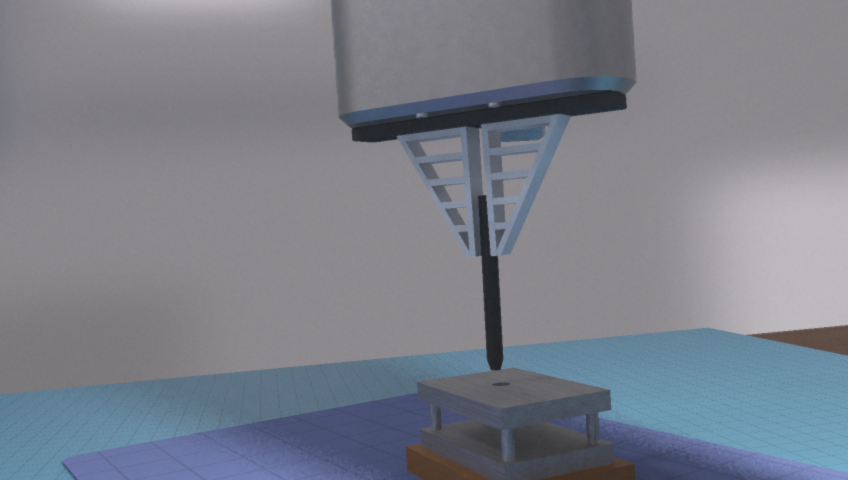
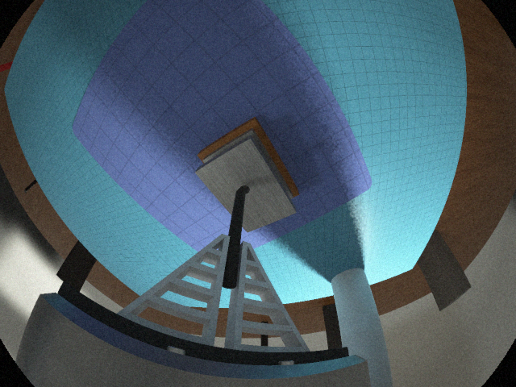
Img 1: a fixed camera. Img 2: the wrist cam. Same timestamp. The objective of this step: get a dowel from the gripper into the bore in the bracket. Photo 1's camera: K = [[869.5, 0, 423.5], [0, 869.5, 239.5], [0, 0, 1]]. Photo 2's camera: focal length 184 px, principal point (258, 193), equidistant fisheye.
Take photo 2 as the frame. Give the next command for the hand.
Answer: Shift the dowel 2.6 mm right and 3.0 mm away from the camera. Then push it straight in.
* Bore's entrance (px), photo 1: (501, 384)
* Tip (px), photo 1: (495, 369)
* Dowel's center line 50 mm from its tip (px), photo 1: (489, 253)
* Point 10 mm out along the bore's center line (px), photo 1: (499, 360)
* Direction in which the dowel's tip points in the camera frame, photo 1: [0.05, 1.00, 0.02]
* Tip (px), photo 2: (241, 190)
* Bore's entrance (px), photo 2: (244, 189)
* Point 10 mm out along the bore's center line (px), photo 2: (243, 197)
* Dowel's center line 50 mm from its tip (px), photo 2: (233, 243)
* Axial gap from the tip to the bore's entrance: 5.8 mm
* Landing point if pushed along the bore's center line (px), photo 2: (241, 185)
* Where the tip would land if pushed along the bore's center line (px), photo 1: (496, 383)
